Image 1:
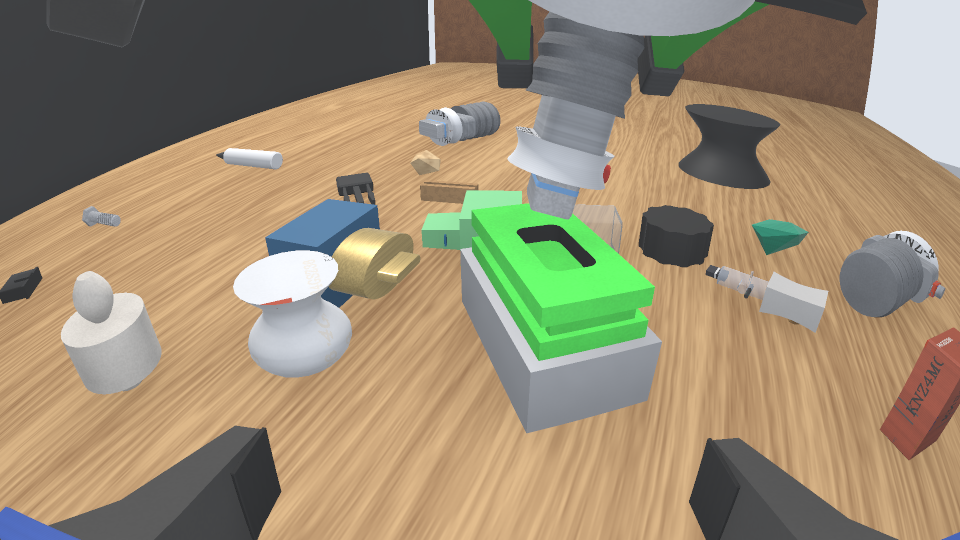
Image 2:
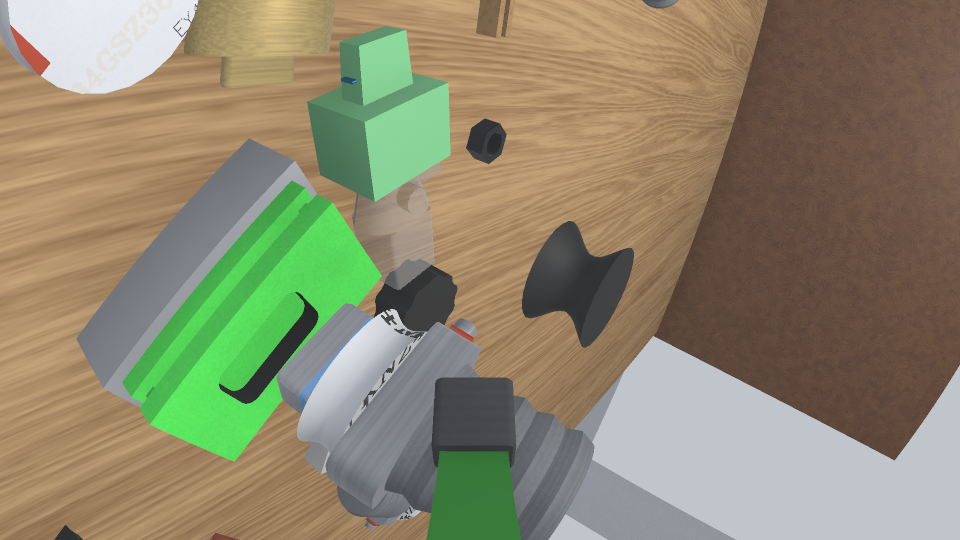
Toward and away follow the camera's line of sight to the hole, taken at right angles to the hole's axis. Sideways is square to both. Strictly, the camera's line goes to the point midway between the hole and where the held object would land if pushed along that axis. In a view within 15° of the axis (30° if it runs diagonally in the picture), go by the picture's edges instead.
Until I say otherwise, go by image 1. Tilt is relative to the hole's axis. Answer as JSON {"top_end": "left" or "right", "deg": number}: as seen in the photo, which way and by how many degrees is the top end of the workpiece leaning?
{"top_end": "right", "deg": 13}
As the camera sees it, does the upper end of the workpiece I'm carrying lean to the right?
Yes
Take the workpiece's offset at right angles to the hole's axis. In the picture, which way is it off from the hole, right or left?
left
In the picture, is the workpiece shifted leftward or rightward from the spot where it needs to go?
It's shifted leftward.
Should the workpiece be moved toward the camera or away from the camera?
toward the camera
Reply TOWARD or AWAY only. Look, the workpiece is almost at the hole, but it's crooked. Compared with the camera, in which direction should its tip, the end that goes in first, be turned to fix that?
AWAY
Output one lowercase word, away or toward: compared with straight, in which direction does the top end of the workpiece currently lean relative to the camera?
away
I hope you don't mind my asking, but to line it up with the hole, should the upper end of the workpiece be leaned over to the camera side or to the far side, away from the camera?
Camera side
